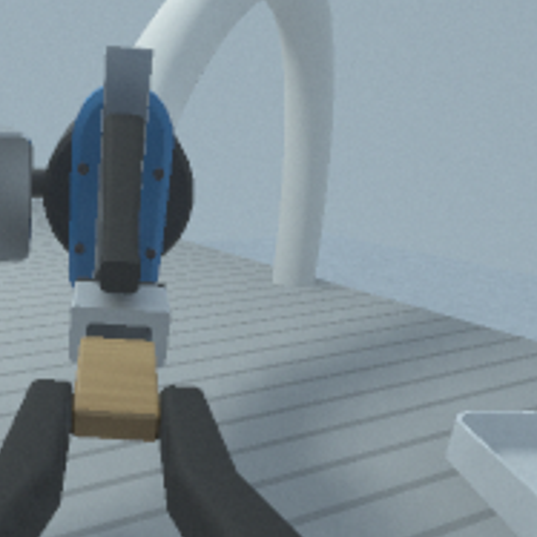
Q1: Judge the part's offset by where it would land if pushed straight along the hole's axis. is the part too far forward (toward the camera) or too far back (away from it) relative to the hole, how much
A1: too far forward, 6.9 mm
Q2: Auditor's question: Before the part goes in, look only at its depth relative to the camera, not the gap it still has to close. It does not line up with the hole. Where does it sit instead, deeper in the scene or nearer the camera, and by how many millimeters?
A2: Nearer the camera, 6.9 mm
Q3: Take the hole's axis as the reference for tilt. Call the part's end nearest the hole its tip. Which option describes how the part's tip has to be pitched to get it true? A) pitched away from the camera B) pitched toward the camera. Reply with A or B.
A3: A
